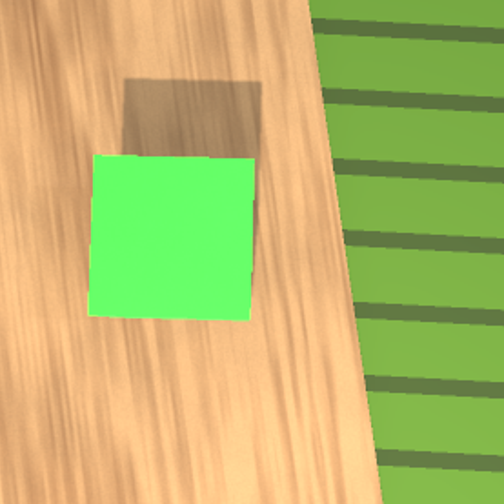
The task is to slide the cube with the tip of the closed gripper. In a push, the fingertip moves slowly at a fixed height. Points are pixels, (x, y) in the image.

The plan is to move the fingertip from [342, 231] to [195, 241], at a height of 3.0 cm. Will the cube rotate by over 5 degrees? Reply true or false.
false
